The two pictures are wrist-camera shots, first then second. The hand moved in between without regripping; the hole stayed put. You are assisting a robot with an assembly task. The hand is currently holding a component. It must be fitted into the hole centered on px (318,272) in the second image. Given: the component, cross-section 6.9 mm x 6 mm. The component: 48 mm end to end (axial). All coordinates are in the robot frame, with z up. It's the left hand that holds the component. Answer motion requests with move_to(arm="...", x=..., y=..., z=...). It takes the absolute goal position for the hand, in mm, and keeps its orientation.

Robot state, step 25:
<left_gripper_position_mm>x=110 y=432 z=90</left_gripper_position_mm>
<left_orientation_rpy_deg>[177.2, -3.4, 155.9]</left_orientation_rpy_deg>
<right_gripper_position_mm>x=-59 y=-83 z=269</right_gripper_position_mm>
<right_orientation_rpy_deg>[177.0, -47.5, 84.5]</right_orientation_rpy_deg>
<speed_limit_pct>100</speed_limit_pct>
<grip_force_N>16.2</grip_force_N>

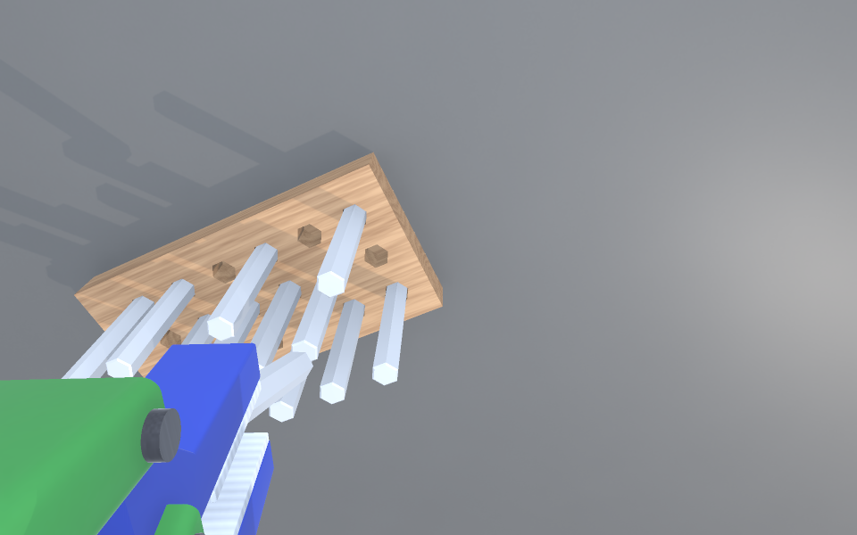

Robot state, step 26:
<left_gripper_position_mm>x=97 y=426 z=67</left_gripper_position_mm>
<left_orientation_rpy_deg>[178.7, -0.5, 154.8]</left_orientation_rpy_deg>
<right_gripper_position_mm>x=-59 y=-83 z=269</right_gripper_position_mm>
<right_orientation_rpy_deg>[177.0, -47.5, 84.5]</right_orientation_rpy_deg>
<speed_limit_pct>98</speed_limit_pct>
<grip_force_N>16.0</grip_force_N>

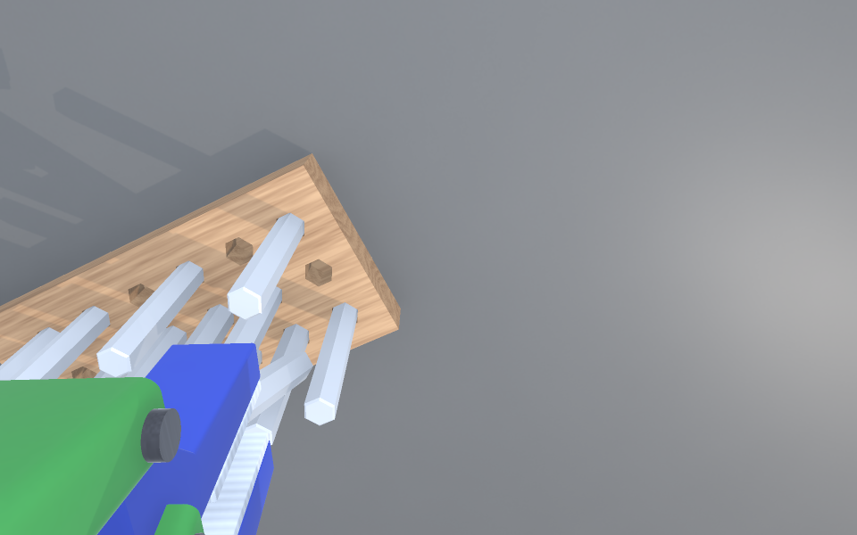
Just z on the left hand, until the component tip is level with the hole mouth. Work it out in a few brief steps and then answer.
Now at x=97 y=426 z=67
Move by x=0 y=0 z=-22
x: 97 + 0 = 97
y: 426 + 0 = 426
z: 67 - 22 = 45
So: move_to(arm="left", x=97, y=426, z=45)

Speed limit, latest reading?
98%

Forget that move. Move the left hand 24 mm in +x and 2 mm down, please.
move_to(arm="left", x=121, y=426, z=65)
